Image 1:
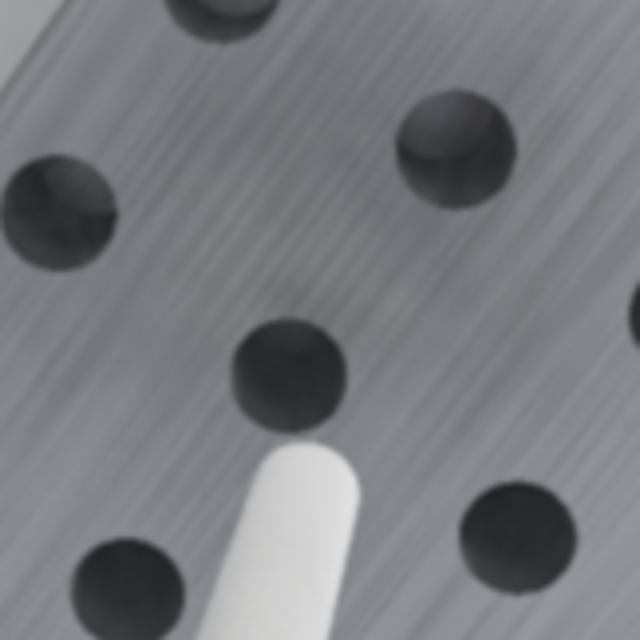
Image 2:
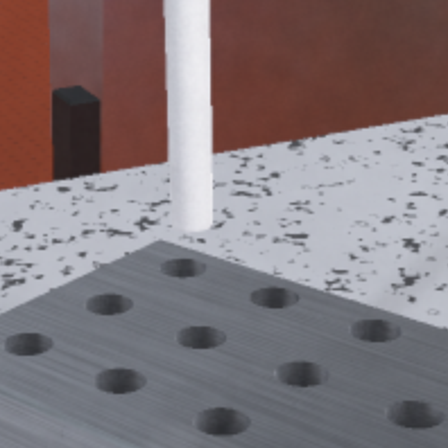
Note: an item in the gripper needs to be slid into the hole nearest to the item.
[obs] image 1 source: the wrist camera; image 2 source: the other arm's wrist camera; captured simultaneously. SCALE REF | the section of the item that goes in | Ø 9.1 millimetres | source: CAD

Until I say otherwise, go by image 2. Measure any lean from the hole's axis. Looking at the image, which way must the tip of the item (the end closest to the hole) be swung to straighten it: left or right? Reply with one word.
left

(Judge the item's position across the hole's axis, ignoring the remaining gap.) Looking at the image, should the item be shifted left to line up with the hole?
No

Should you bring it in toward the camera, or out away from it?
Out away from it

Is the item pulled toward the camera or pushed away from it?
pulled

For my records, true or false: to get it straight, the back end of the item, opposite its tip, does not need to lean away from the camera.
True

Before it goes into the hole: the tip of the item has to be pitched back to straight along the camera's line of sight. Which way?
Away from the lens

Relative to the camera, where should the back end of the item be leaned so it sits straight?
Toward the camera
